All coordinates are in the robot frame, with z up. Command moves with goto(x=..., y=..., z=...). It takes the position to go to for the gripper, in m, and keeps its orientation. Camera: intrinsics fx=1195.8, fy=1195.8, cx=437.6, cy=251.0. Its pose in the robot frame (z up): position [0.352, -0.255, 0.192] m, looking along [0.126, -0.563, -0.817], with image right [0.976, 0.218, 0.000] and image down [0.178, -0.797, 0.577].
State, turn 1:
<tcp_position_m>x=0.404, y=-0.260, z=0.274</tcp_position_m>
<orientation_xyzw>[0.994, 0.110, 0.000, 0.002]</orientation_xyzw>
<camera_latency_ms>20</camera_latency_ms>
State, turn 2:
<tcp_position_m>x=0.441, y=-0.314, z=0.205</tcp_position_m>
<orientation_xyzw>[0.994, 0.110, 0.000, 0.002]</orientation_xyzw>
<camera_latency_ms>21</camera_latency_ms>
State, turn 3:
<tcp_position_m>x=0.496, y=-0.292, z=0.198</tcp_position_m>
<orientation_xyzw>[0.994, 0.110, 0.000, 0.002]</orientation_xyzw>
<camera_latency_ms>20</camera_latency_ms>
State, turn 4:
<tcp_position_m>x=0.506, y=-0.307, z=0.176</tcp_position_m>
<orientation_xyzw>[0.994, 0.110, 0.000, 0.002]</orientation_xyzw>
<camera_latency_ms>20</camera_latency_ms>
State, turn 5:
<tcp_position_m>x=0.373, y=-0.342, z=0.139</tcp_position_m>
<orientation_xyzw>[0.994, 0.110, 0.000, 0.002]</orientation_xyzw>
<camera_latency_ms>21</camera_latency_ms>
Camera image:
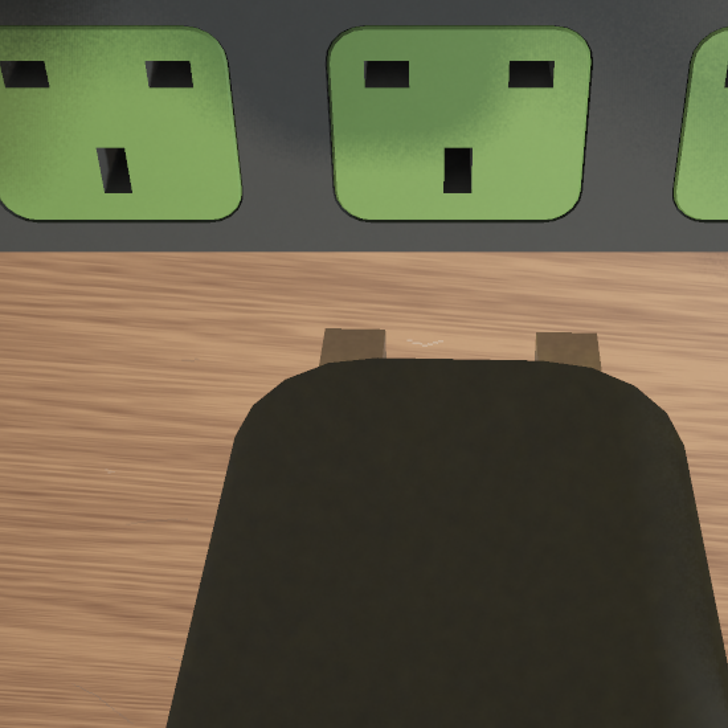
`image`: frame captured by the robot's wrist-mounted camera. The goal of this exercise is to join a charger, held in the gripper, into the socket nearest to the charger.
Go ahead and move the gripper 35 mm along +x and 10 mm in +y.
goto(x=0.408, y=-0.332, z=0.139)
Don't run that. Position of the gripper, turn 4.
x=0.506, y=-0.307, z=0.176
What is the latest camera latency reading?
21 ms
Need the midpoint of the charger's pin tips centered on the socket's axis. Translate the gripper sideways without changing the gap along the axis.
goto(x=0.374, y=-0.344, z=0.139)
